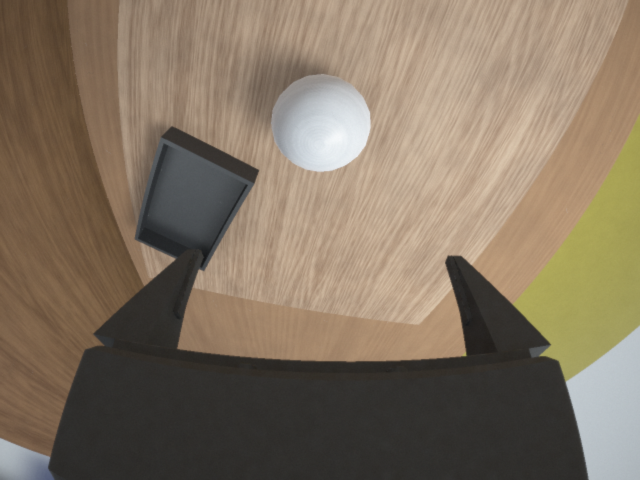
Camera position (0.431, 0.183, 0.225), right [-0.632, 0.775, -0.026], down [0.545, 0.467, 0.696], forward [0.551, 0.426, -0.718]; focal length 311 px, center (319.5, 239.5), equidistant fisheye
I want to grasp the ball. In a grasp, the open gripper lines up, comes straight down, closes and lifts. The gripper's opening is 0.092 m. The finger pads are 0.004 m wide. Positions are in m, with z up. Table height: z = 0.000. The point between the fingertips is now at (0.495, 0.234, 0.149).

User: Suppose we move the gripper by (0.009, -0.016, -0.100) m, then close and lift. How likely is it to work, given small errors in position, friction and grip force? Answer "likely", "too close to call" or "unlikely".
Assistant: too close to call

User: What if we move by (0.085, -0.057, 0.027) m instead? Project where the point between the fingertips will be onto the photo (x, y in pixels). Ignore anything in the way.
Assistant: (108, 335)

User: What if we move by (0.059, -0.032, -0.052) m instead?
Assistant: (214, 217)

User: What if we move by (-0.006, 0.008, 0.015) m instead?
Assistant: (353, 292)

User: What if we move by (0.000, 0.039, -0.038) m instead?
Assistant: (384, 235)
